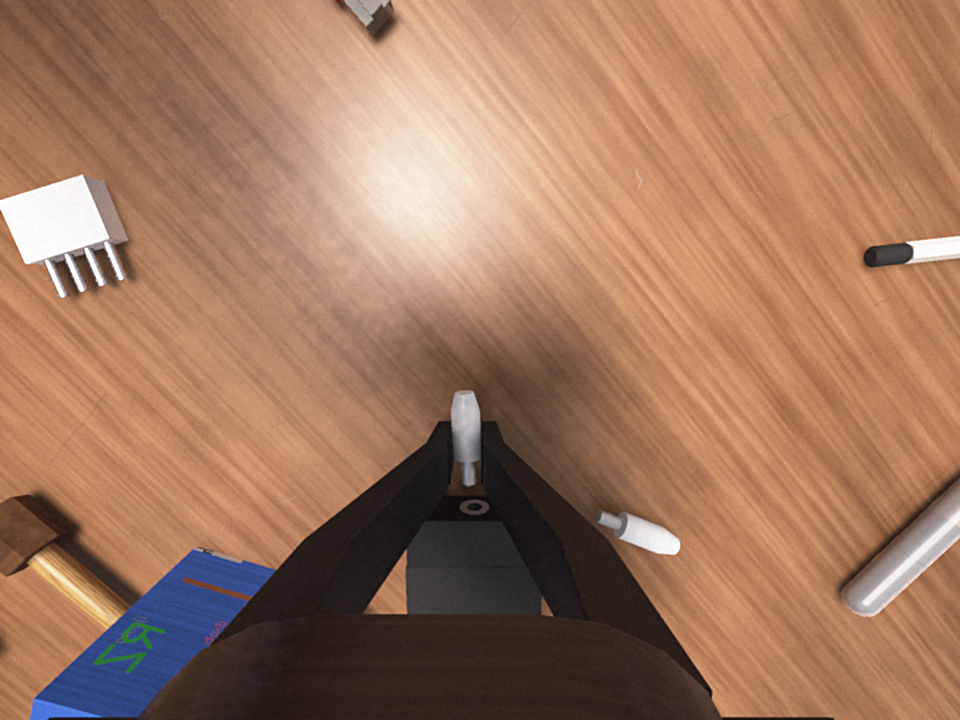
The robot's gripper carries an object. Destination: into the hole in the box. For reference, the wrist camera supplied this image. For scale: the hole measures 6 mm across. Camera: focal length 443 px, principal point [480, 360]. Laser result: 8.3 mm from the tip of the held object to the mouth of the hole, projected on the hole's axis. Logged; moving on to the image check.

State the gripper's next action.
Tilt the object's tail end 3° right, pivoting on its leading end. Move the object 2 mm right and 2 mm closer to the camera. Then guide it straight in.
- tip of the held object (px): [469, 484]
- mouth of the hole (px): [474, 507]
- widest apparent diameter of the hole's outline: 16 px
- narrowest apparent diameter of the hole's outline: 8 px
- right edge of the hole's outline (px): [482, 506]
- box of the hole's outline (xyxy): [466, 503, 482, 511]
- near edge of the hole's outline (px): [474, 511]
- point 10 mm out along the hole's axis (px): [474, 482]
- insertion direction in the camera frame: [0.00, 0.98, 0.18]
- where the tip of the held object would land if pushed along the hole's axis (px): [469, 504]
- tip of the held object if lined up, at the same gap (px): [474, 486]
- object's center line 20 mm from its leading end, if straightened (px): [469, 434]
